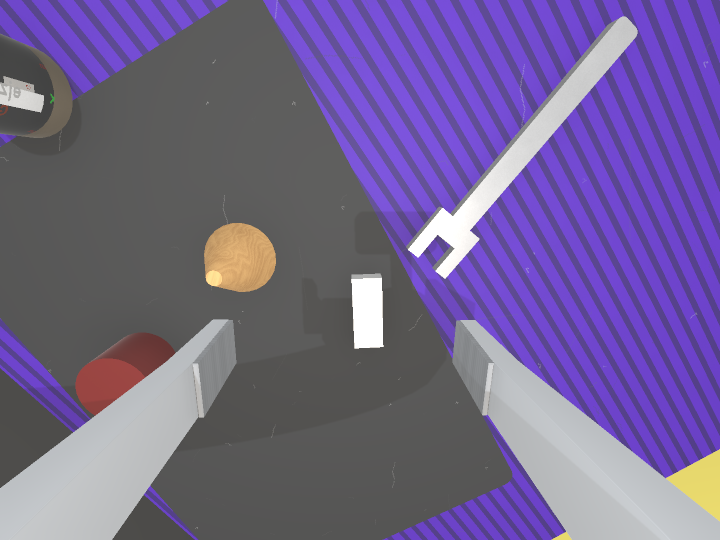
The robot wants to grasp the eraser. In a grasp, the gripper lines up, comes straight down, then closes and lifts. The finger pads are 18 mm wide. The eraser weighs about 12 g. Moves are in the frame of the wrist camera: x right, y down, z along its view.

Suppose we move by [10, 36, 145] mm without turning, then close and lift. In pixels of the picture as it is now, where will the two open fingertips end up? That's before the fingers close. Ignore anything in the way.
[313, 350] and [417, 350]

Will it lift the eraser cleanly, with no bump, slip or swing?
Yes

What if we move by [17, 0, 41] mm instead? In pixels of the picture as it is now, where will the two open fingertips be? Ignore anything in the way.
[299, 324] and [464, 324]

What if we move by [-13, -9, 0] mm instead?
[198, 315] and [418, 316]
